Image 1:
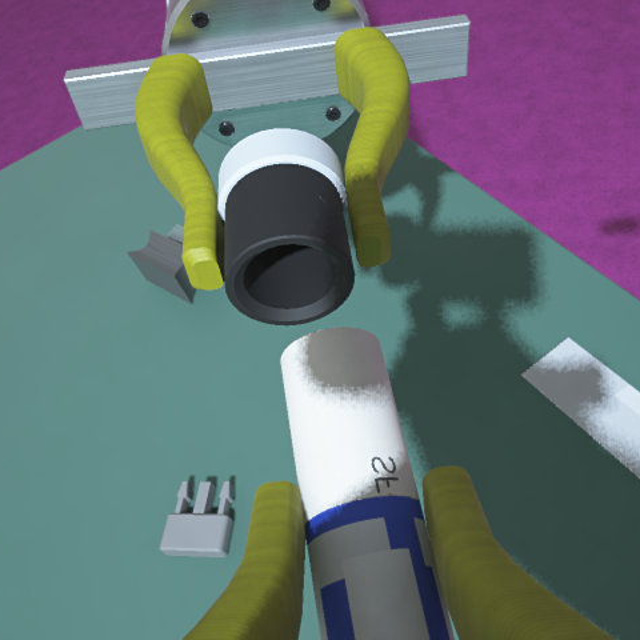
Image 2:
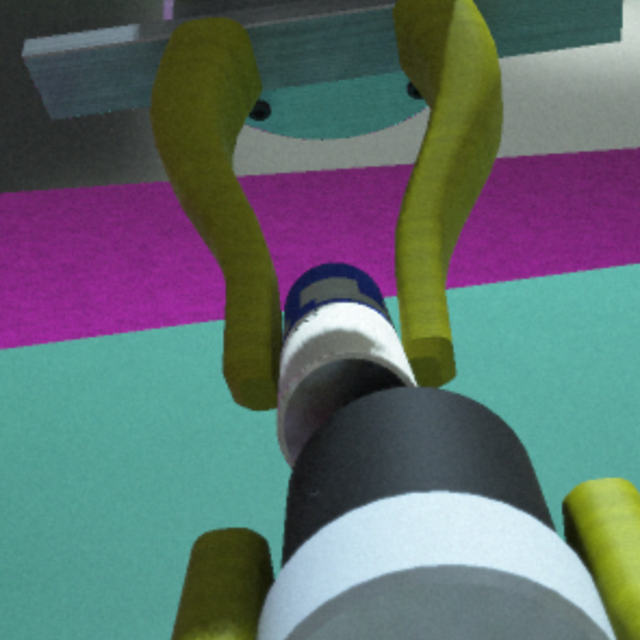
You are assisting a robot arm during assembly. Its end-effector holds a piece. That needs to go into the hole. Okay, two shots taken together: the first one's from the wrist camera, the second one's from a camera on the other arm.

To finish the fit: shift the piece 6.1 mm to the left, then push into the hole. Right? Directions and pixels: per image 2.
No. That move goes the wrong way. Tilt the piece's back end 3° to the right and 8° toward the viewer, pivoting on its leading end. Move the piece 6.1 mm to the right. Then push it straight in.
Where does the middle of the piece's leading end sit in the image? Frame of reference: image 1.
(330, 353)
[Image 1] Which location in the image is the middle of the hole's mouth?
(290, 284)
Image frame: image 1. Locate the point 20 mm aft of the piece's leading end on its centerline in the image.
(351, 459)
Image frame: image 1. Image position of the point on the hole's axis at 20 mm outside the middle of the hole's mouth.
(297, 365)
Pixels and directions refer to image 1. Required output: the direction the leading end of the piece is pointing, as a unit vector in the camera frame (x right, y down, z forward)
[-0.17, -0.78, 0.60]
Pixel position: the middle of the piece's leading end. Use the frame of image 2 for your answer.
(351, 425)
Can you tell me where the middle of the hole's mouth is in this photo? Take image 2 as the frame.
(412, 501)
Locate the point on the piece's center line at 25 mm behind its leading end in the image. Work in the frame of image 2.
(343, 370)
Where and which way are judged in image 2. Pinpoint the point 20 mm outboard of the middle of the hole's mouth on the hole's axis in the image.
(401, 415)
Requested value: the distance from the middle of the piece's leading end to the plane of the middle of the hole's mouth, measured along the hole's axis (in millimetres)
18.6
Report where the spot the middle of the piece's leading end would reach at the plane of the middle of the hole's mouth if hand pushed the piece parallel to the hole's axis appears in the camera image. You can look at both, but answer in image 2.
(354, 505)
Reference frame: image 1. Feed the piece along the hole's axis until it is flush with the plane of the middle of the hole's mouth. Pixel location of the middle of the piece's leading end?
(320, 279)
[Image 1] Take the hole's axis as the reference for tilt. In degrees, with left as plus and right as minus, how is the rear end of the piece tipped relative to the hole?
-3°
